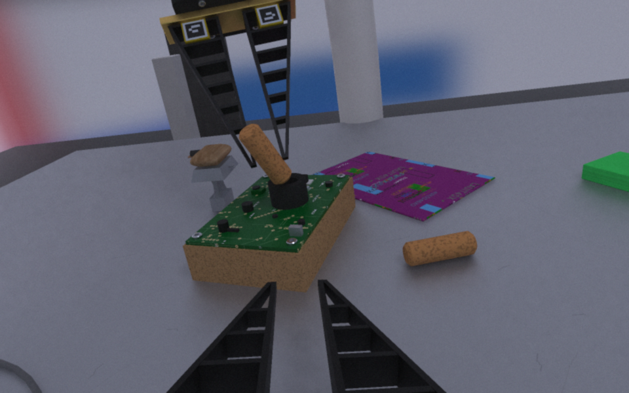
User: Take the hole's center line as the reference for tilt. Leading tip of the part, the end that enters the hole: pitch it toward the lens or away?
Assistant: Toward the lens

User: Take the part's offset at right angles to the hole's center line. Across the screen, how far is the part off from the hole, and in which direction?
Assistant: 1.6 mm to the left

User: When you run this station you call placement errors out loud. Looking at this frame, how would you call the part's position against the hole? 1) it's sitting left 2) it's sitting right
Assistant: 1

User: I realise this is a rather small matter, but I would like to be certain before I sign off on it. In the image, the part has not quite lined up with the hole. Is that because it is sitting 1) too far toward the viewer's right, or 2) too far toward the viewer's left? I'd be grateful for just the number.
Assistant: 2

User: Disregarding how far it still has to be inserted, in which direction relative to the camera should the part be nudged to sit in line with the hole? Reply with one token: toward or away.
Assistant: away

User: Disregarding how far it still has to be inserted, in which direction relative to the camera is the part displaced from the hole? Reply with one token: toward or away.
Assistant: toward

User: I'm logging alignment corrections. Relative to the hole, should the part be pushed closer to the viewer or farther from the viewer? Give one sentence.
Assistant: It should be pushed farther from the viewer.

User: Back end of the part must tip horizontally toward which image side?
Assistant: Right
